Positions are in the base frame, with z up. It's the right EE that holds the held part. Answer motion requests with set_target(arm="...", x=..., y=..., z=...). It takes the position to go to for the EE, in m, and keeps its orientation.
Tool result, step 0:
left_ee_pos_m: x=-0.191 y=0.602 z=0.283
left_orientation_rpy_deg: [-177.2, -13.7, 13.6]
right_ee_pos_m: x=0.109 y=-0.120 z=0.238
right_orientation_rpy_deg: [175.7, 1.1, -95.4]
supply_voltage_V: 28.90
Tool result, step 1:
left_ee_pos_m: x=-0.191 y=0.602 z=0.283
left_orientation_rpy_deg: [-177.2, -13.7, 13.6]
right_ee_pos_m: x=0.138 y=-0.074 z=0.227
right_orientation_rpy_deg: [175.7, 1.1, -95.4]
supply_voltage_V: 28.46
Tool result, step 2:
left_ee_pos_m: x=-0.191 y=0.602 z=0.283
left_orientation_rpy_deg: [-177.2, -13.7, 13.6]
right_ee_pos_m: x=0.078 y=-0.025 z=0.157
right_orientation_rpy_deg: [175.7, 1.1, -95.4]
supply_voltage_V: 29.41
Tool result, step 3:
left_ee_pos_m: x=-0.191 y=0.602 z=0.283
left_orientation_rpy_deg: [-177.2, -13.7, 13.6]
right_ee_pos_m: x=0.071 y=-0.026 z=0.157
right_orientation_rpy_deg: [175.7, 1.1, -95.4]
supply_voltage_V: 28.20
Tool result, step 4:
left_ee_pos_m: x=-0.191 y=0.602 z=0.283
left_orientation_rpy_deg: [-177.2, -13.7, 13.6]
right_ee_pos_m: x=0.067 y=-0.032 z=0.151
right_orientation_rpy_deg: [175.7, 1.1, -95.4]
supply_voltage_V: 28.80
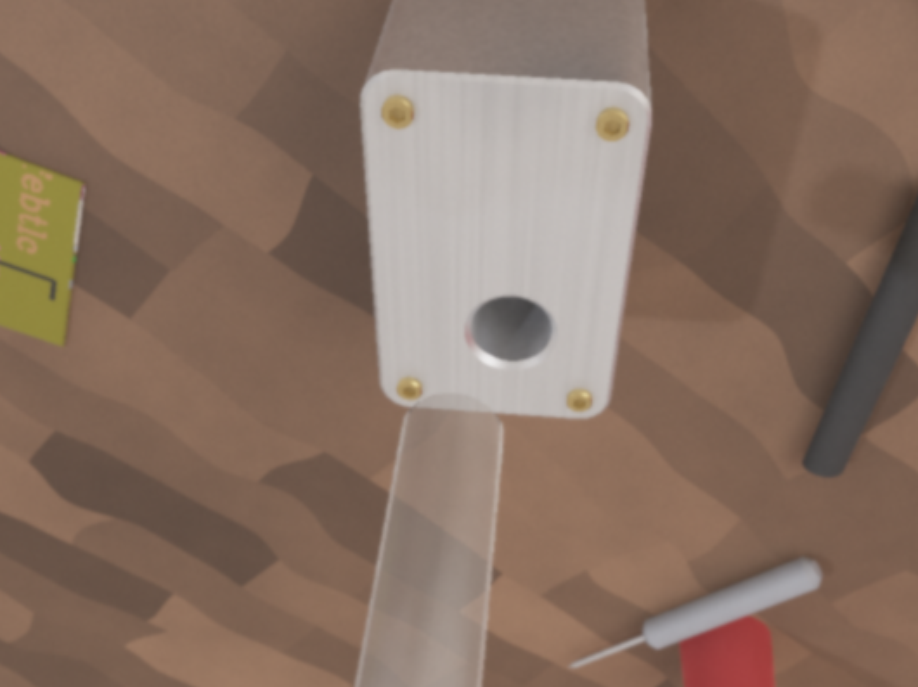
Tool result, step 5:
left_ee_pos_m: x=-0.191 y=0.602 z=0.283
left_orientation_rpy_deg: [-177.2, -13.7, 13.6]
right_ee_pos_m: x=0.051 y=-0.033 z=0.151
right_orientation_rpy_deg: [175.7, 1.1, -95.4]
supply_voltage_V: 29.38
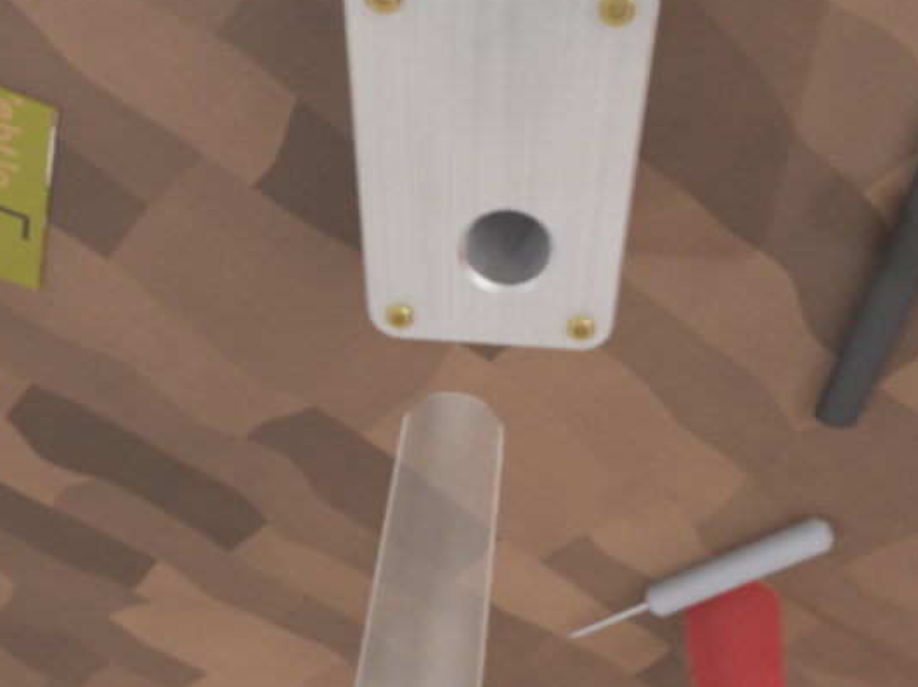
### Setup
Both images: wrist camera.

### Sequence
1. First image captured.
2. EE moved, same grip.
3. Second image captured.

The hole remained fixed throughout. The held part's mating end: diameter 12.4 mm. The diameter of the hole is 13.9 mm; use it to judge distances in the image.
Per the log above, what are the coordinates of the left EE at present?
x=-0.191 y=0.602 z=0.283

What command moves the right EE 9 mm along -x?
set_target(arm="right", x=0.042, y=-0.033, z=0.151)

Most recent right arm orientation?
[175.7, 1.1, -95.4]

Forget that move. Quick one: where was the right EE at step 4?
x=0.067 y=-0.032 z=0.151

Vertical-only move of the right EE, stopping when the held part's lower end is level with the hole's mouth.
set_target(arm="right", x=0.051, y=-0.033, z=0.105)
